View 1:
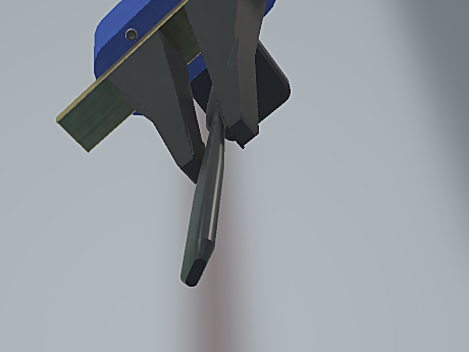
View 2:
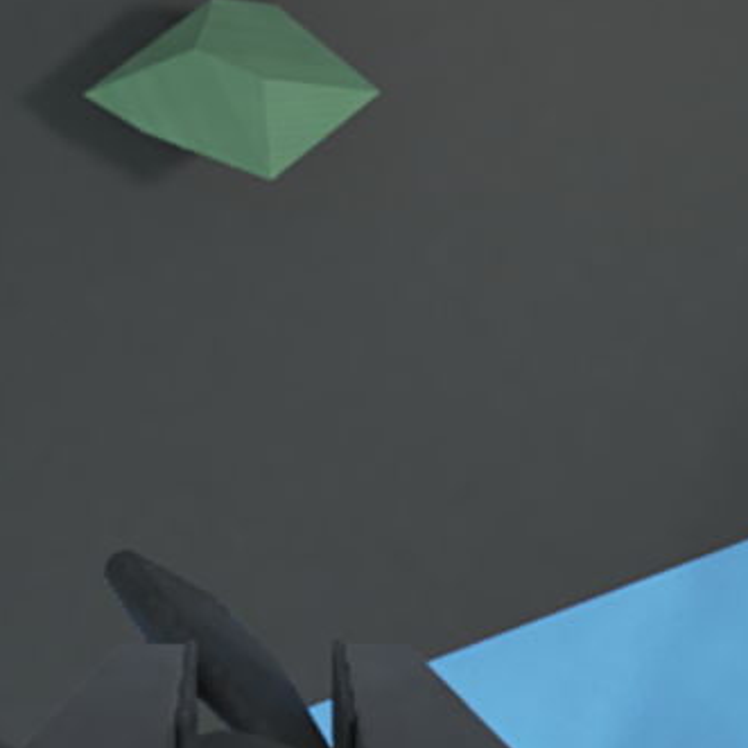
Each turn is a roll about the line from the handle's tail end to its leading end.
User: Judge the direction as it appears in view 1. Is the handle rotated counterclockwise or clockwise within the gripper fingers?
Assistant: Counterclockwise
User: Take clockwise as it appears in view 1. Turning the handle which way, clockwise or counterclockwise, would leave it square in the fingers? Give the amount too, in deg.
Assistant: 31 degrees clockwise
